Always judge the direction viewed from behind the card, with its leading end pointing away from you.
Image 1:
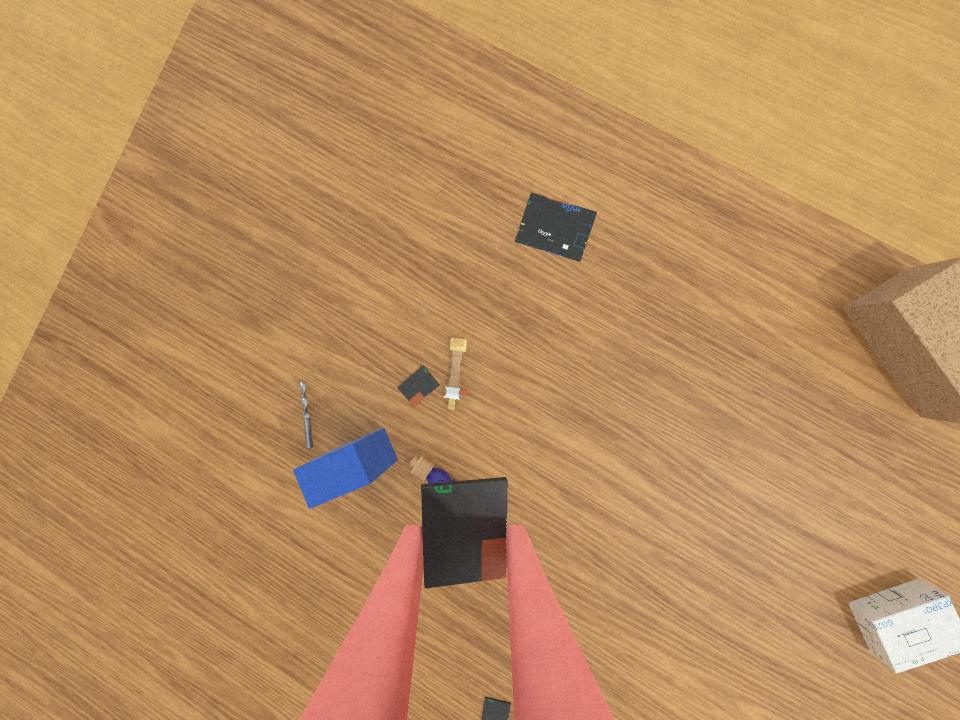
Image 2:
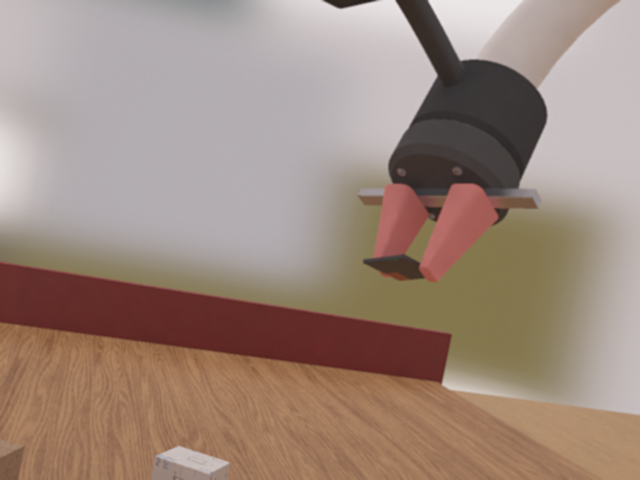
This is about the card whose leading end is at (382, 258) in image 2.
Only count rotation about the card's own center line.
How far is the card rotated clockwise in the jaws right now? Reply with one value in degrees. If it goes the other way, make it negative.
10
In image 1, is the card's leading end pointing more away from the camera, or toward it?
toward
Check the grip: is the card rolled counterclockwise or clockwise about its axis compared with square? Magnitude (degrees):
10° clockwise
